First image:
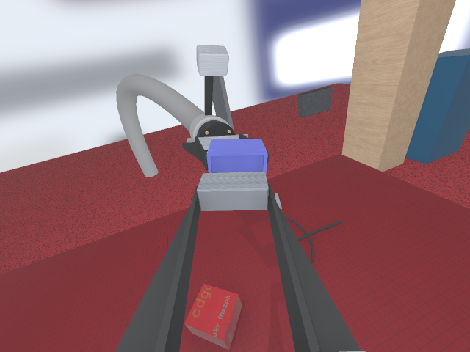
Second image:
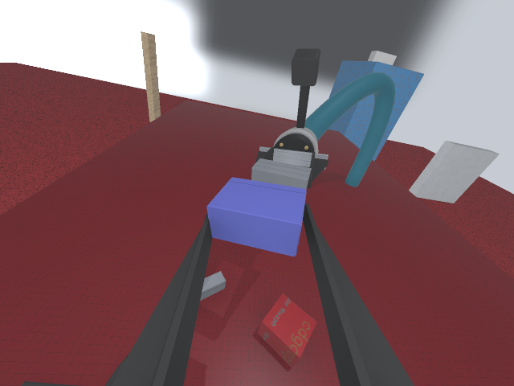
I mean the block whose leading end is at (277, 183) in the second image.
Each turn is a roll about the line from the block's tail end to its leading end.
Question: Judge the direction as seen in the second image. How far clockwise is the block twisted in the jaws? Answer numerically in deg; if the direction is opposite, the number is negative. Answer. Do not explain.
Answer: 2

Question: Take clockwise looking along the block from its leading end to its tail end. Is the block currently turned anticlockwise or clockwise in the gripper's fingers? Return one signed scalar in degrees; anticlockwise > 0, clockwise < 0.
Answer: -2
